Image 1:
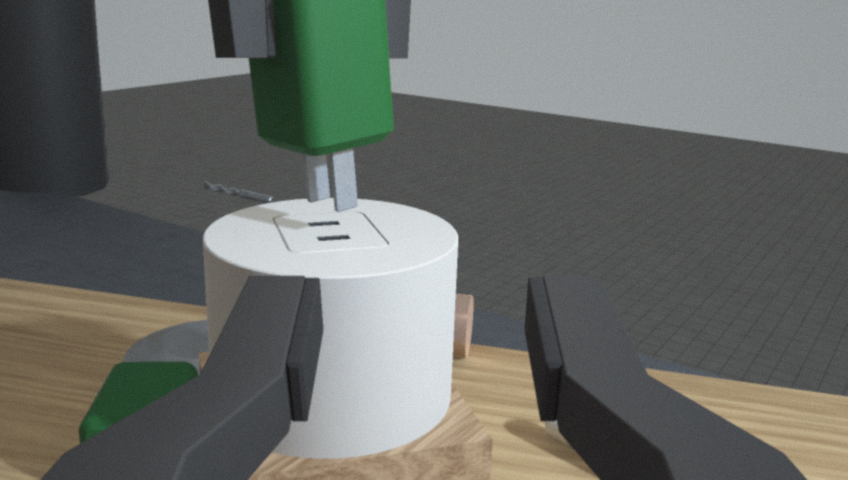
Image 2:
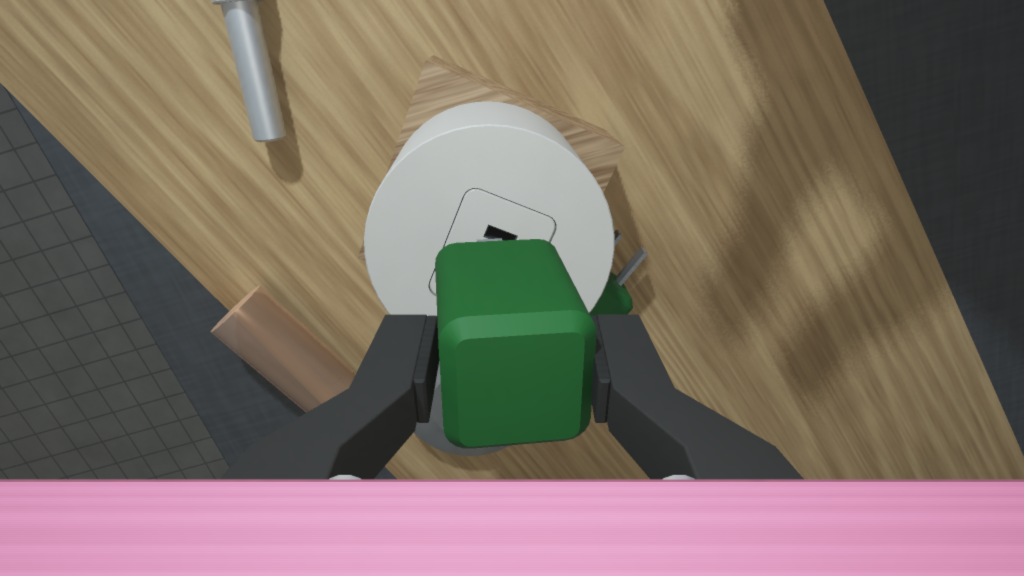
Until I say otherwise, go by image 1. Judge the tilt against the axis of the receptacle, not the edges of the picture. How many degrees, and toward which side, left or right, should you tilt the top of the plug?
5 degrees, right
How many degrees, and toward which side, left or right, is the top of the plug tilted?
5 degrees, left
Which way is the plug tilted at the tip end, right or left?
Right
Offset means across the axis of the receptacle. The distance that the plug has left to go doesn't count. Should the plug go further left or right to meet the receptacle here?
left
